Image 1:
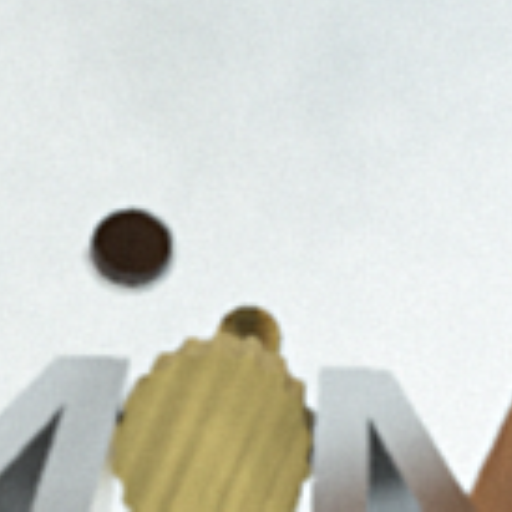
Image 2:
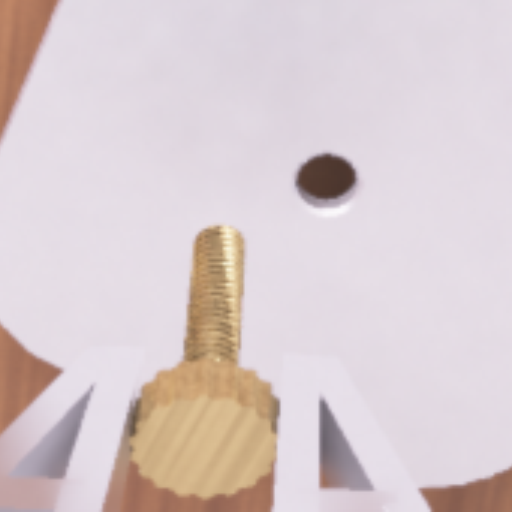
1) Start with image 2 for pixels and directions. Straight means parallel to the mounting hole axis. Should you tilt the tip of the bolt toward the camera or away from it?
away

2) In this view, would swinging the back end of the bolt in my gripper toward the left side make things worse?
No

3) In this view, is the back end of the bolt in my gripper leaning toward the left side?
No

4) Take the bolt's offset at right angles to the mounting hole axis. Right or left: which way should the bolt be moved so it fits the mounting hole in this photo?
right
